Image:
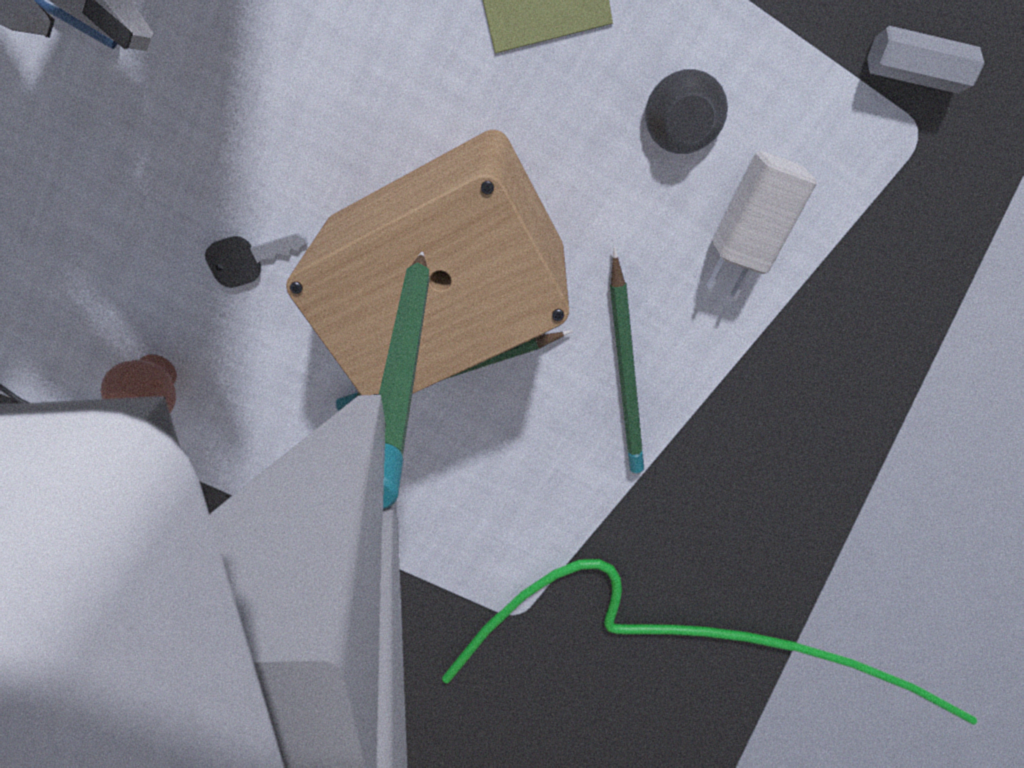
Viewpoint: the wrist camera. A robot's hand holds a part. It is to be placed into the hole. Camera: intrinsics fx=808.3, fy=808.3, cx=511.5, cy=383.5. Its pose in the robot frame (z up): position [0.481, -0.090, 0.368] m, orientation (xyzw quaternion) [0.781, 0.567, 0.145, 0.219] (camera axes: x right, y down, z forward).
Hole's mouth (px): [440, 281]
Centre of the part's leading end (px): [422, 253]
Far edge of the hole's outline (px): [437, 290]
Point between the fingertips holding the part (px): [379, 443]
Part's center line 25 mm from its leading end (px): [416, 282]
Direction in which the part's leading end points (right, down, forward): [-0.03, -0.50, 0.86]
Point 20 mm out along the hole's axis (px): [435, 302]
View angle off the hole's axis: 24°
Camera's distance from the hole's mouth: 32.5 cm
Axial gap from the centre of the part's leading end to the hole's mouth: 39 mm
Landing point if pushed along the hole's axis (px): [434, 215]

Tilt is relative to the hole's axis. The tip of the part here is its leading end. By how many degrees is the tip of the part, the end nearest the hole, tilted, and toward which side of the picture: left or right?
3° to the left

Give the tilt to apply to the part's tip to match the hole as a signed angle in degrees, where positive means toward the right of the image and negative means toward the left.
+3°

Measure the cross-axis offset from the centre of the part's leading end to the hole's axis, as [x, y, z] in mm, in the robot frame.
[26.0, -7.5, 0.0]

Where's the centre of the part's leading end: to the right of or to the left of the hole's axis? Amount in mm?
9 mm left

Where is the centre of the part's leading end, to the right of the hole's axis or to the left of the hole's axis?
Left

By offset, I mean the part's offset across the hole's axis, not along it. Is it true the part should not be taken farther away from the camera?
No

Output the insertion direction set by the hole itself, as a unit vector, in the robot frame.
[0.00, 0.00, -1.00]

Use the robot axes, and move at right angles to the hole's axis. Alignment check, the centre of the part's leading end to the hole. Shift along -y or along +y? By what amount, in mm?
7 mm -y

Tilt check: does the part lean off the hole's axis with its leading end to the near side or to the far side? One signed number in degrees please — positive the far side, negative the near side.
1

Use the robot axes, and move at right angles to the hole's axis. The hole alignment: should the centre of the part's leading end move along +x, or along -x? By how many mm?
26 mm +x
